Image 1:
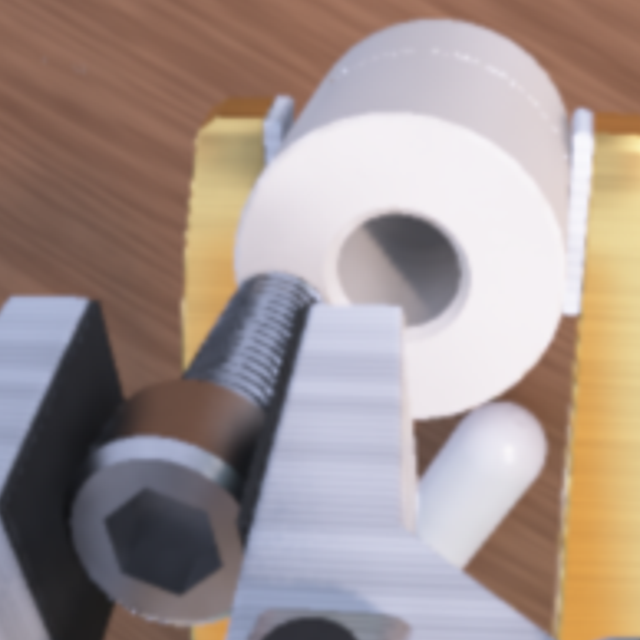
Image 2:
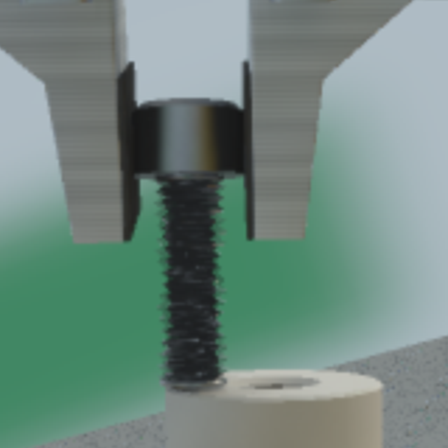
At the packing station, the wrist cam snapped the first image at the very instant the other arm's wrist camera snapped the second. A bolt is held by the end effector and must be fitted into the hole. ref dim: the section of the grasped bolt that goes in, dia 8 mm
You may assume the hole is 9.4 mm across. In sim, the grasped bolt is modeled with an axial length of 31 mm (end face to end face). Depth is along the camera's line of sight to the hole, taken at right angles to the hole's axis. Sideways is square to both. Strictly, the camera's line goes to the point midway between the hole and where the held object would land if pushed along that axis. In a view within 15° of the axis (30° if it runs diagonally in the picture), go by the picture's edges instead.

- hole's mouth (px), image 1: (397, 276)
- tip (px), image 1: (279, 317)
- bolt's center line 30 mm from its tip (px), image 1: (167, 533)
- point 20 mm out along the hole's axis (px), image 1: (354, 415)
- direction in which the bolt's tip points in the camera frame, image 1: [0.00, -0.41, 0.91]
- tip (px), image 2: (193, 384)
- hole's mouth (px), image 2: (273, 382)
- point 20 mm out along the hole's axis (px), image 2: (271, 207)
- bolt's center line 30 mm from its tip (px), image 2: (188, 114)
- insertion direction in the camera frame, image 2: [0.01, 0.99, 0.11]
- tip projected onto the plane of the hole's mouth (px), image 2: (193, 387)
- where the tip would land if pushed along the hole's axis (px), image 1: (280, 315)
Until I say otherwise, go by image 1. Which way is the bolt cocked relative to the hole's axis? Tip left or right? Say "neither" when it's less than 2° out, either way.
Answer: neither
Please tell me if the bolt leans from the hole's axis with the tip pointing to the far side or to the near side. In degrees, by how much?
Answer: far side, 3°
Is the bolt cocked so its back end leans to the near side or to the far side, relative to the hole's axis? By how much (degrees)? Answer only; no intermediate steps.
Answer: near side, 3°
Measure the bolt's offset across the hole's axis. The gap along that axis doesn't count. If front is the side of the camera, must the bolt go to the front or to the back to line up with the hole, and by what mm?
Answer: To the front, 6.7 mm.
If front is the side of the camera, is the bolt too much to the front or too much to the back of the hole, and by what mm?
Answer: Too much to the back, 6.7 mm.
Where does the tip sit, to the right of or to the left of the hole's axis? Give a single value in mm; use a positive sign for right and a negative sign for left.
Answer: -7.0
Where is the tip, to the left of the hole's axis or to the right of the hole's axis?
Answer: left
